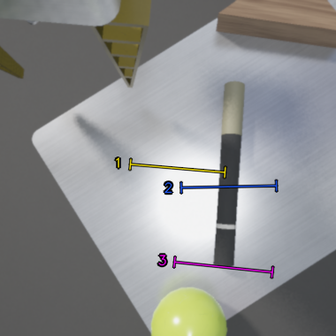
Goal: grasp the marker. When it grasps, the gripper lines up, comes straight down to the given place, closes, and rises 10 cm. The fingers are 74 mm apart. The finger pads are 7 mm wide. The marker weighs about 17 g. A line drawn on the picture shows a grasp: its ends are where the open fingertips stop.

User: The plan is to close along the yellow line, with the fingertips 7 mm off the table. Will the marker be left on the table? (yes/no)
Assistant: yes
